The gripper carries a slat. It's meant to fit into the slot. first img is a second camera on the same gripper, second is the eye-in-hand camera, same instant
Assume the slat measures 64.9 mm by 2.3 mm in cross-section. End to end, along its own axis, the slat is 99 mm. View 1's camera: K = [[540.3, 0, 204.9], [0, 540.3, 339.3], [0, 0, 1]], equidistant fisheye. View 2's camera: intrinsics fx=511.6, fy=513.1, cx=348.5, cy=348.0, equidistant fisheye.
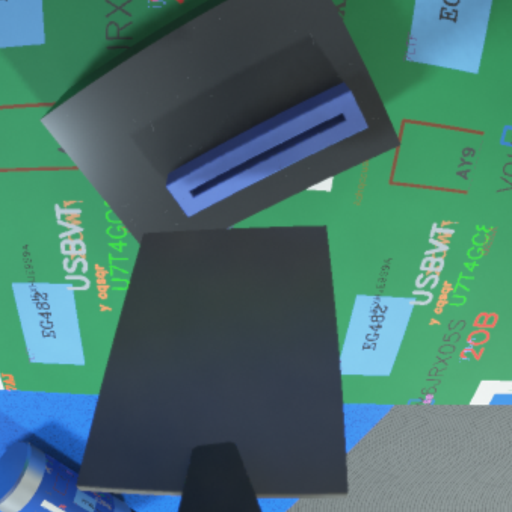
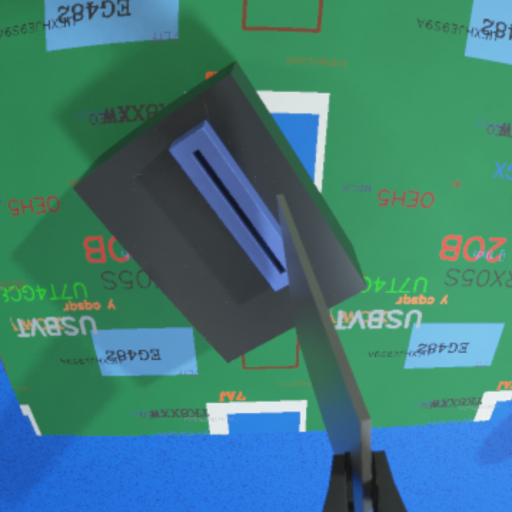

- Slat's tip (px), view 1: [233, 230]
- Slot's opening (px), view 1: [265, 155]
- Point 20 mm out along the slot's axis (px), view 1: [269, 177]
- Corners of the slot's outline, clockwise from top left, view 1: [188, 191], [342, 113], [346, 120], [193, 197]
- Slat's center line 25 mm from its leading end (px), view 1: [229, 278]
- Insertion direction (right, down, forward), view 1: [0.02, -0.67, 0.74]
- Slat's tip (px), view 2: [289, 270]
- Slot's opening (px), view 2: [241, 215]
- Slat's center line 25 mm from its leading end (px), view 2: [303, 311]
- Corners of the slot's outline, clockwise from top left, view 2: [191, 154], [198, 149], [286, 271], [279, 274]
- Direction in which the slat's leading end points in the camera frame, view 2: [-0.27, -0.67, 0.69]
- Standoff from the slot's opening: 25.2 mm
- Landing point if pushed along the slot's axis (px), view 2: [286, 240]
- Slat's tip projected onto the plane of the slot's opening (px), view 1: [232, 198]
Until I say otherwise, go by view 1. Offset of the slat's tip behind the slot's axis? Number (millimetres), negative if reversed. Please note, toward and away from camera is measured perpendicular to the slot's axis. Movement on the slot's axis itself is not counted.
+16.8
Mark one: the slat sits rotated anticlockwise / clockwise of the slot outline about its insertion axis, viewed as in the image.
clockwise
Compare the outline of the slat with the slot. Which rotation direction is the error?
Clockwise
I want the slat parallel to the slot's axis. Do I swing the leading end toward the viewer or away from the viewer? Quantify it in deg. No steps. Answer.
7° away
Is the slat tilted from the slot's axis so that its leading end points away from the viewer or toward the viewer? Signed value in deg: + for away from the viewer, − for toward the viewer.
-7
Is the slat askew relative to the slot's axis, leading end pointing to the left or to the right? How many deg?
5° right
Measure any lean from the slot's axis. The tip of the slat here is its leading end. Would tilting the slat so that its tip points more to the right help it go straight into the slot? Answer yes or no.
no
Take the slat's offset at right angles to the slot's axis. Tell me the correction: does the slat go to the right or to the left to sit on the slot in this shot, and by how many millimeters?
To the right, 14.4 millimeters
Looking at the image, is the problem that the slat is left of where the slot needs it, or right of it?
It's left of it.
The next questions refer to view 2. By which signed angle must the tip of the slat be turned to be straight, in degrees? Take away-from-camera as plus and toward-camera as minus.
+4°
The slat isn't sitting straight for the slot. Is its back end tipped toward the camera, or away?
Away
